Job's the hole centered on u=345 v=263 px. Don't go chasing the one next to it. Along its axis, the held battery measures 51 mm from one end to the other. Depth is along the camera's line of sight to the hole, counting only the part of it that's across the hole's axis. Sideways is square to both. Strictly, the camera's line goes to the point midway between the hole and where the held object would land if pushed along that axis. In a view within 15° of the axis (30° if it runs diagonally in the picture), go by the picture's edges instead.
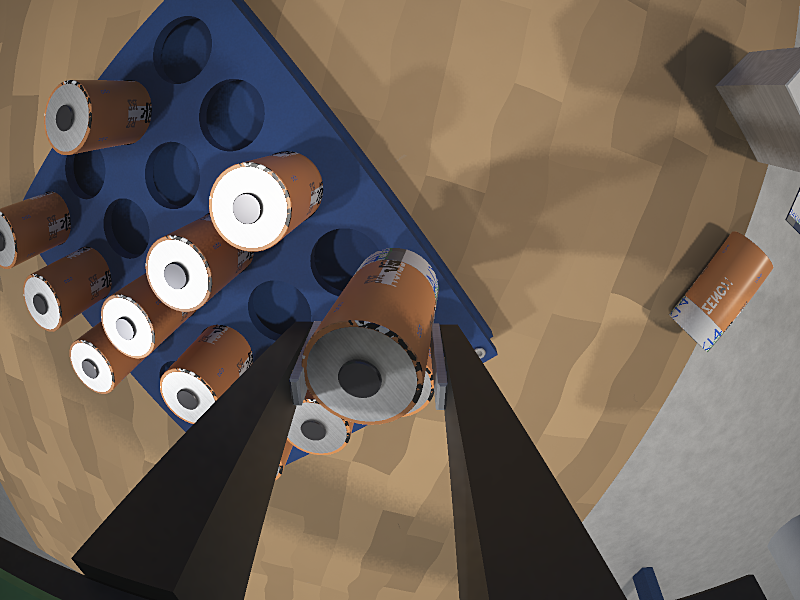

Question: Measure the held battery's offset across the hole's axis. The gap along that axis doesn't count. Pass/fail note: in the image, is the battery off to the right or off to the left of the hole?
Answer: Off to the right
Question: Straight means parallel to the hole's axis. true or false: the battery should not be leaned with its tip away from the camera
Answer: false
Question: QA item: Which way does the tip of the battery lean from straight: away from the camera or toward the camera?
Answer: The tip leans 2° toward the camera.
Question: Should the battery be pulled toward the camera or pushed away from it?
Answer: pushed
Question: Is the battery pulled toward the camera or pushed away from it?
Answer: pulled
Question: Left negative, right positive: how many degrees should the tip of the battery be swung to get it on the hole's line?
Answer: -4°
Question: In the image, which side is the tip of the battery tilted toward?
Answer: Right
